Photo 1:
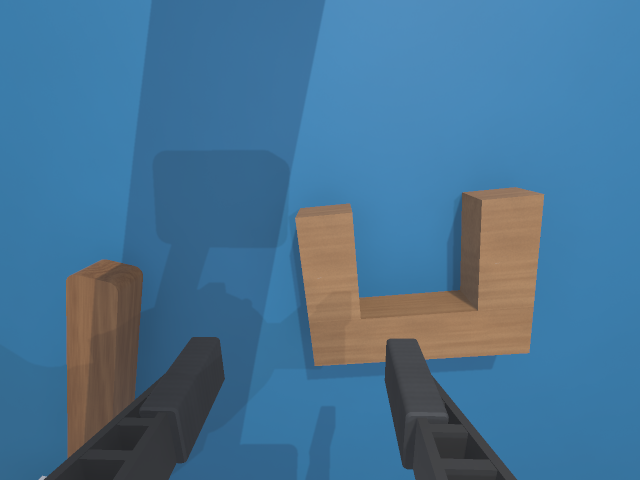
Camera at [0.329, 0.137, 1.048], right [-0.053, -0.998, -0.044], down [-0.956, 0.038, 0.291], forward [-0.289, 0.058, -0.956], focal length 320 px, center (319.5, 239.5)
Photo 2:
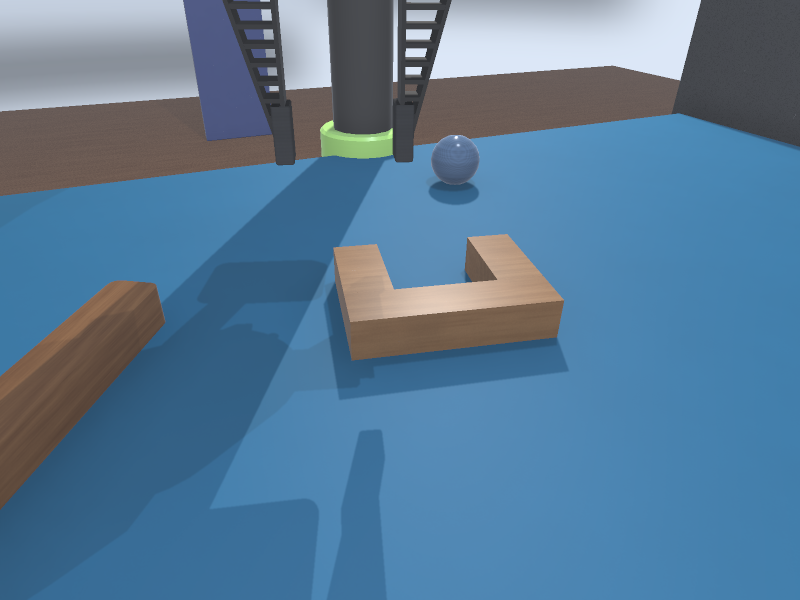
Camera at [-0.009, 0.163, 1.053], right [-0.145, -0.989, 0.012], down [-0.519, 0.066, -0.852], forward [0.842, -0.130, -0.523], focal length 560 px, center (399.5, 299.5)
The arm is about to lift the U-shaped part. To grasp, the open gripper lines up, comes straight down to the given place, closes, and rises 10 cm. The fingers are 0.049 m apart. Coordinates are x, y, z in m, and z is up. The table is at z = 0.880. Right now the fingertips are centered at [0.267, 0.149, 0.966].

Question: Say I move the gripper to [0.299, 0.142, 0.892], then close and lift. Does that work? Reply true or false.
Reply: true

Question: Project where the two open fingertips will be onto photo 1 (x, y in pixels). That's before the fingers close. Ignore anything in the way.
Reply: [277, 207] and [377, 206]
